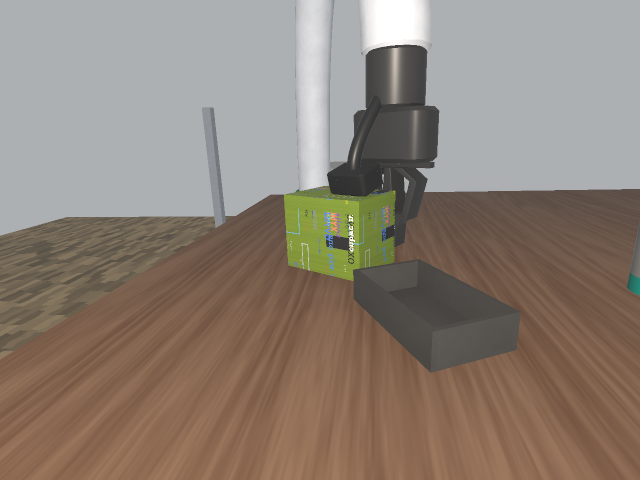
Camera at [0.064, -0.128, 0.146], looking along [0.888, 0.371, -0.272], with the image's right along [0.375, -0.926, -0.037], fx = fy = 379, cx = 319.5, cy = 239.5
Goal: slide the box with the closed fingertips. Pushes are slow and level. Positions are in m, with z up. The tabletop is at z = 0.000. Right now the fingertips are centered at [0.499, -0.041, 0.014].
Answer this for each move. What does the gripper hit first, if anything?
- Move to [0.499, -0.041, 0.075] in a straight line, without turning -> Nothing
